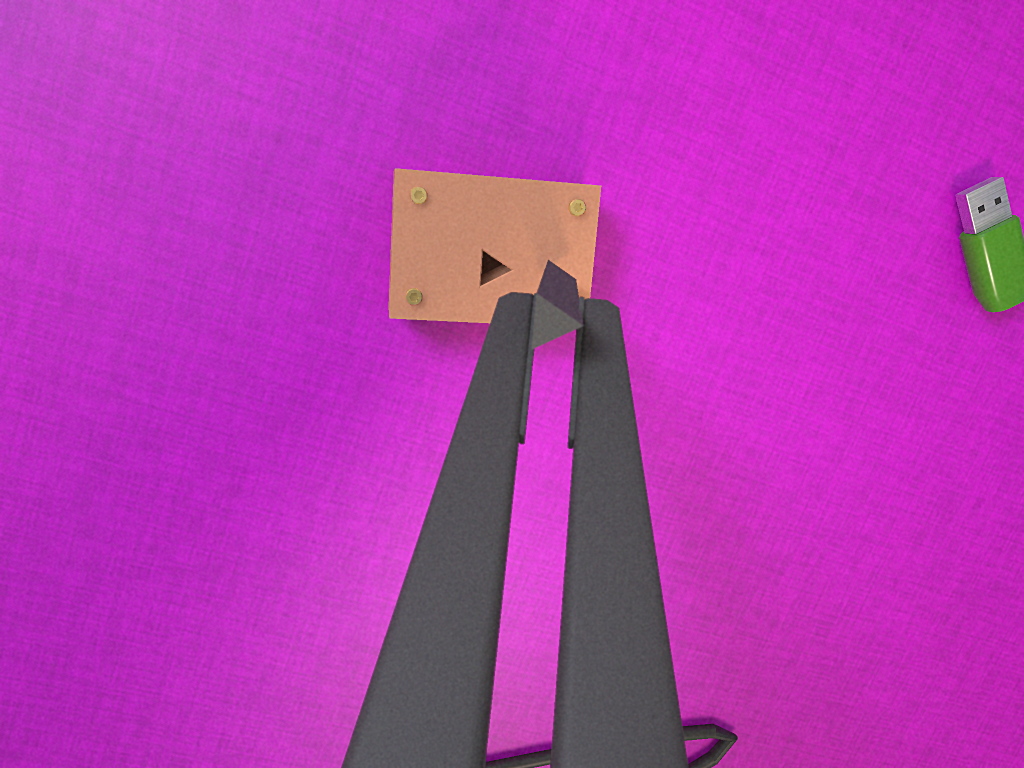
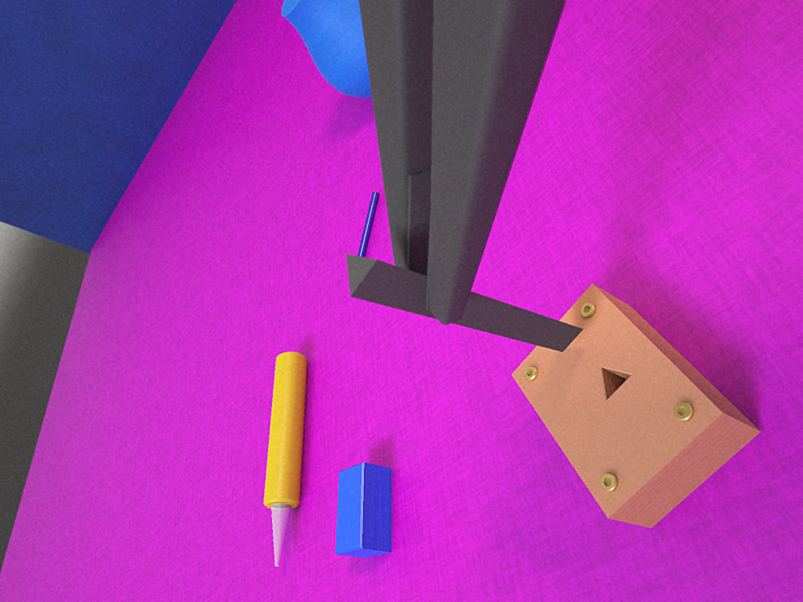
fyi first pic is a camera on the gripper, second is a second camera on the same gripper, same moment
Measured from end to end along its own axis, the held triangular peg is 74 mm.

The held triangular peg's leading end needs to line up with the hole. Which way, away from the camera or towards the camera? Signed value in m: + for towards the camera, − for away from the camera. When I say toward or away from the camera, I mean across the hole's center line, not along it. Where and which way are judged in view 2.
0.0134
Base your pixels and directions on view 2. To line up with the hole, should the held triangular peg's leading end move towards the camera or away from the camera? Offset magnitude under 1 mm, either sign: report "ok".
Towards
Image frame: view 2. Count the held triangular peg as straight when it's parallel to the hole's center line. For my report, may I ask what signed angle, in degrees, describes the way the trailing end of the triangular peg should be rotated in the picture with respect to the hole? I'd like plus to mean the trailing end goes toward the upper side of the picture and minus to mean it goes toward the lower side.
+5°
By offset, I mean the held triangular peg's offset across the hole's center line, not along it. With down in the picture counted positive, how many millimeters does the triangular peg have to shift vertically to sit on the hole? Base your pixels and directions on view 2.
5.4 mm
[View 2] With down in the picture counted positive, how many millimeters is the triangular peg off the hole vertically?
-5.4 mm
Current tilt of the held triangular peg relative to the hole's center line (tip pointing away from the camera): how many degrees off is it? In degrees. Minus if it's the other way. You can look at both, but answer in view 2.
13
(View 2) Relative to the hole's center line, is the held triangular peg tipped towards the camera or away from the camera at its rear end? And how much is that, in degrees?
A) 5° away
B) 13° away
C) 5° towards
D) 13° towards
D
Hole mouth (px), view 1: x=491, y=269
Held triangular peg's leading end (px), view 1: x=556, y=277
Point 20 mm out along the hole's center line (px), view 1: x=505, y=278
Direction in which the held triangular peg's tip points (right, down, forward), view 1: [0.07, -0.22, 0.97]
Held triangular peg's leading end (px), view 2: x=567, y=334
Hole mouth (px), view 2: x=612, y=380
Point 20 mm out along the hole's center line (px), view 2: x=561, y=357
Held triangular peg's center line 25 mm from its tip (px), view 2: x=514, y=318
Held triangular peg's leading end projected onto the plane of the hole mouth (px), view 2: x=581, y=341
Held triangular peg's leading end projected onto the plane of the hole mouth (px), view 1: x=550, y=274
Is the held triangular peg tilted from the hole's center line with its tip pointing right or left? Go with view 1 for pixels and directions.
Right
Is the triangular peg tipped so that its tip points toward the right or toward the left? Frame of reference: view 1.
Its tip points toward the right.
